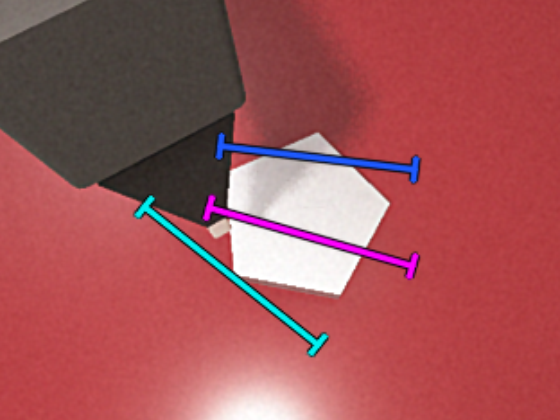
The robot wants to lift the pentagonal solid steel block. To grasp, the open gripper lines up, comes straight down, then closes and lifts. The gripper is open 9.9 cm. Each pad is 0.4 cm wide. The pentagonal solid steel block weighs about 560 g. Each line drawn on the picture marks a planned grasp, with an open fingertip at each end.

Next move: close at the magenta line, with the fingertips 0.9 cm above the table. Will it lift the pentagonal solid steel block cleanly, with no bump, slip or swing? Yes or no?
Yes
